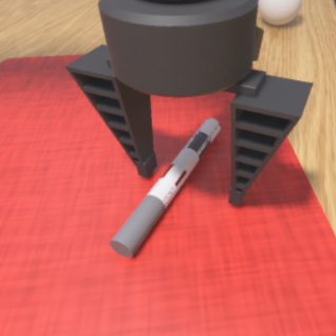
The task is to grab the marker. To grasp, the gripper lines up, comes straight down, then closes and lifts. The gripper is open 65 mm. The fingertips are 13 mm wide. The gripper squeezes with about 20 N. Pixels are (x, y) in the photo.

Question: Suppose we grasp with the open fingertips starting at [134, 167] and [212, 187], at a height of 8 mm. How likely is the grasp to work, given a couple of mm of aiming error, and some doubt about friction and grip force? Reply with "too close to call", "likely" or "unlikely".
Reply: too close to call
